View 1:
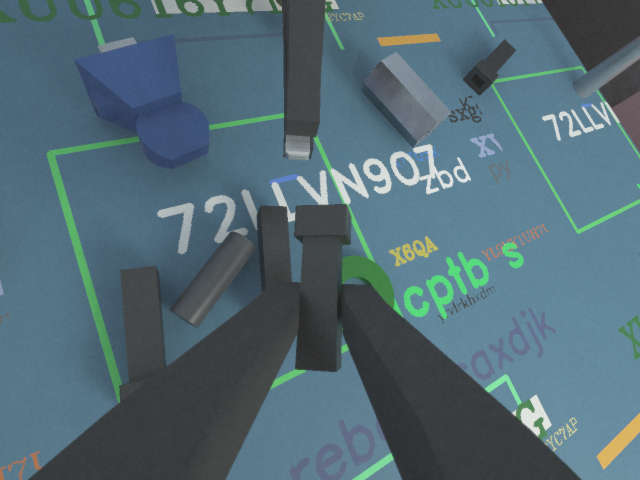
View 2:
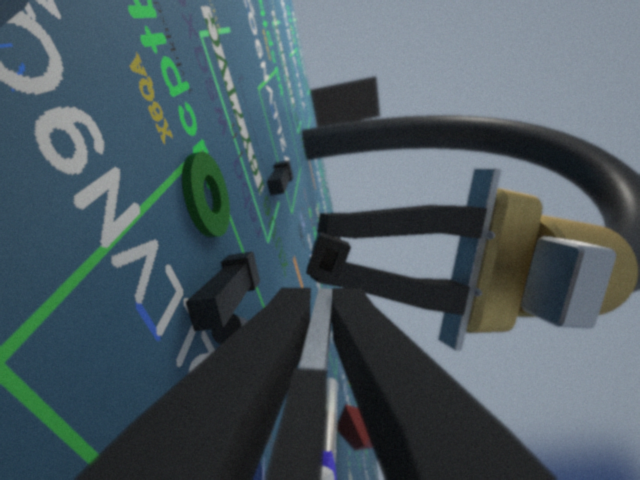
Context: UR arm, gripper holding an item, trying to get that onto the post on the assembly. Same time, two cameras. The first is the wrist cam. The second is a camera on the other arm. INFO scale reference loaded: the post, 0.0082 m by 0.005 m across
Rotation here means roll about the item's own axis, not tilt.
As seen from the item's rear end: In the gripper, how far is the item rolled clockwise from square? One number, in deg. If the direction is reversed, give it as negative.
-11
